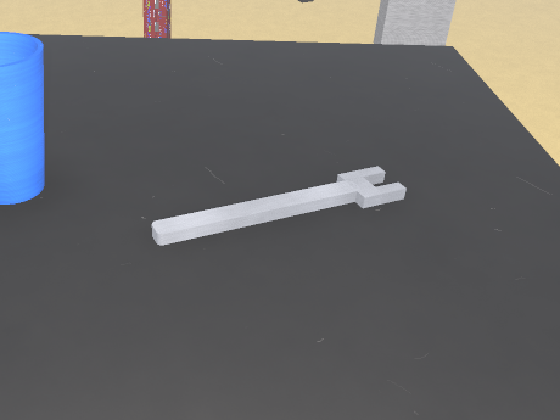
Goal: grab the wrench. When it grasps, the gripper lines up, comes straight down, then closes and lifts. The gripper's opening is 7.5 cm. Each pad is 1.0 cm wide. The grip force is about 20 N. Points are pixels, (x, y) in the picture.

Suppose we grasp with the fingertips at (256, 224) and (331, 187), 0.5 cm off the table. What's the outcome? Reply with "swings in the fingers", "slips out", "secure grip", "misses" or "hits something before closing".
hits something before closing
